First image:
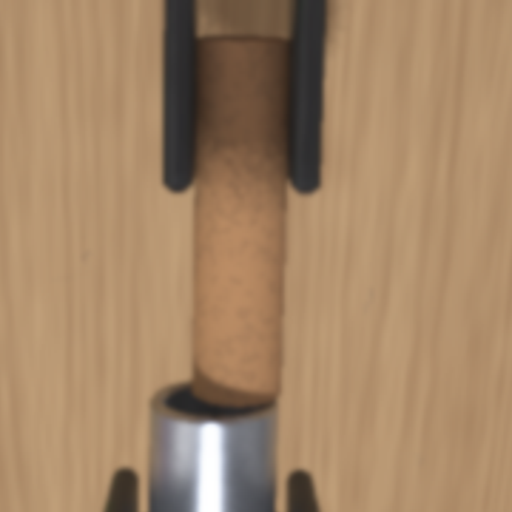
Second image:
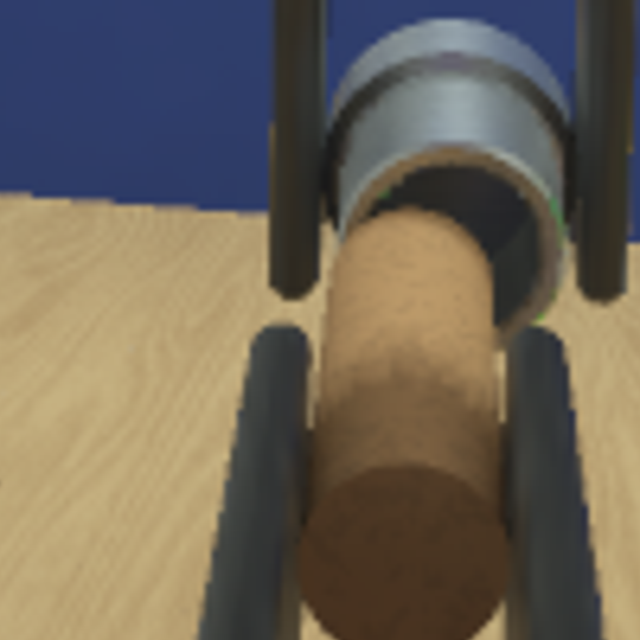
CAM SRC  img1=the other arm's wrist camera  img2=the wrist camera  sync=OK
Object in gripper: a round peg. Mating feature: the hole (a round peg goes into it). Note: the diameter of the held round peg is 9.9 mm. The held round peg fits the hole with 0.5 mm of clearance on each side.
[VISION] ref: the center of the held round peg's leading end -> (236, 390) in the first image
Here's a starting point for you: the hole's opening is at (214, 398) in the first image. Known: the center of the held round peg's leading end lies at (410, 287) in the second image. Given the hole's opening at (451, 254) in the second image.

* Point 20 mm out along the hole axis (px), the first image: (216, 218)
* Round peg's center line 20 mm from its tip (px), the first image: (240, 212)
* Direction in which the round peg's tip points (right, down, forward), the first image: [-0.02, 0.98, 0.20]
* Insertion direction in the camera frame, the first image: [-0.02, 0.98, 0.19]
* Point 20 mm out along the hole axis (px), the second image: (454, 378)
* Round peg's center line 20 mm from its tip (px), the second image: (407, 412)
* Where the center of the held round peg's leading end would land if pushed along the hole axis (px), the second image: (410, 286)
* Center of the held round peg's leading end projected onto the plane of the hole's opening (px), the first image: (236, 392)

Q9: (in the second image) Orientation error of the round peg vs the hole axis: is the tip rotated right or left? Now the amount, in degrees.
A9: 0 degrees

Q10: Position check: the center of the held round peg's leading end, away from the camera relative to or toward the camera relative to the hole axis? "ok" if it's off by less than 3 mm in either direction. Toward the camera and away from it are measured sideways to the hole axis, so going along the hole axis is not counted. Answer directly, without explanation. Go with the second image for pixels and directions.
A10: ok
